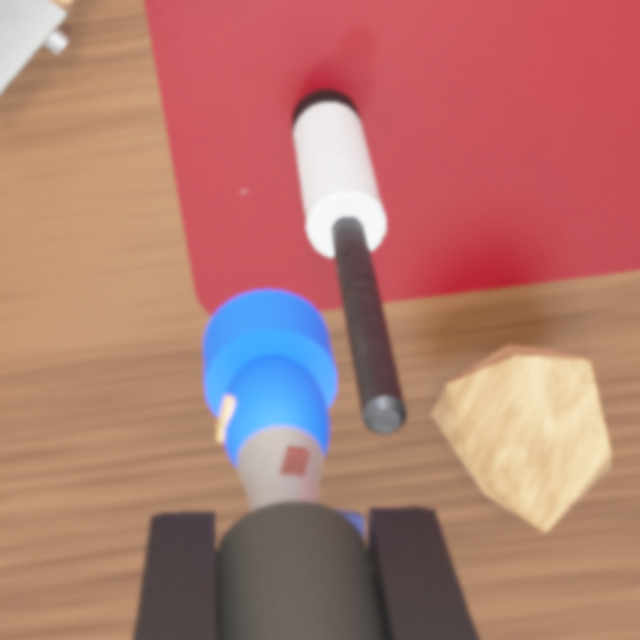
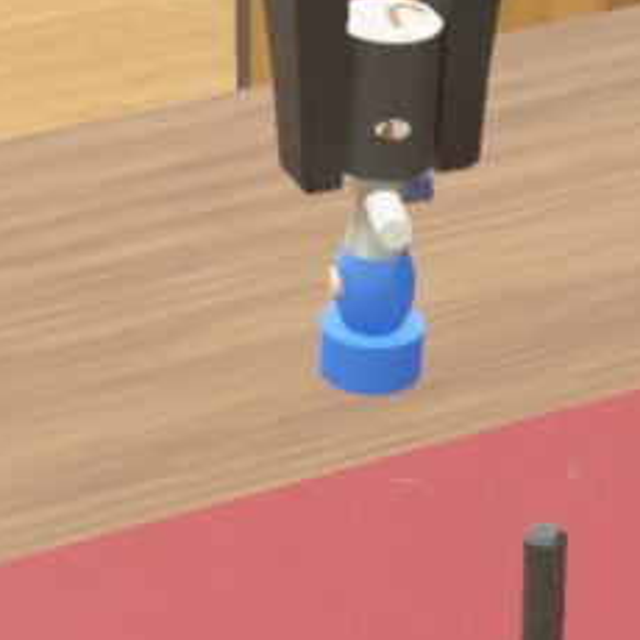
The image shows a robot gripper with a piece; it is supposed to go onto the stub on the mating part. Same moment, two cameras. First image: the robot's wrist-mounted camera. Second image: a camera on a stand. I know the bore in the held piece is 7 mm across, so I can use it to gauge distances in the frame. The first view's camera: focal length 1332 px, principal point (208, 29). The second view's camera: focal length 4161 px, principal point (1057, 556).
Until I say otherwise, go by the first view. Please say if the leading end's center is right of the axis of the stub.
No
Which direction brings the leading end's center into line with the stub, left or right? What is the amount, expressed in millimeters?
Right, 14.1 mm
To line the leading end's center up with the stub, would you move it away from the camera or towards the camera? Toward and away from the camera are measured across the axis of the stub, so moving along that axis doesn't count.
Away
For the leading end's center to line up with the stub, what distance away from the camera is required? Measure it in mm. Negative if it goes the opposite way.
27.7
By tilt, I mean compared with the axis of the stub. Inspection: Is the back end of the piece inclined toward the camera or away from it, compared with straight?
The back end is inclined 2° away from the camera.
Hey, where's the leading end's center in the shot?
(266, 341)
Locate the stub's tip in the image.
(385, 420)
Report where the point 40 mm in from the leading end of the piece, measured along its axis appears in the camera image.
(295, 595)
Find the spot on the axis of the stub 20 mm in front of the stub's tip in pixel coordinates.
(405, 520)
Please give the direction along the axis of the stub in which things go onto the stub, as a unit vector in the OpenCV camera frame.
[0.00, -0.36, 0.93]
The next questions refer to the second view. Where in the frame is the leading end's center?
(369, 371)
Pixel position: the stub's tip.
(545, 528)
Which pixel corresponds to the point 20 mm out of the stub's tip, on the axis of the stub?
(550, 412)
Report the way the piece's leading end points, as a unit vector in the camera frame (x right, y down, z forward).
[-0.13, 0.85, 0.51]
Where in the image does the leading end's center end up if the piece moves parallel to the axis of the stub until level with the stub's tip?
(369, 471)
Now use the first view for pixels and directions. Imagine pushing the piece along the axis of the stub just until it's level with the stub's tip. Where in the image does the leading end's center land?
(260, 266)
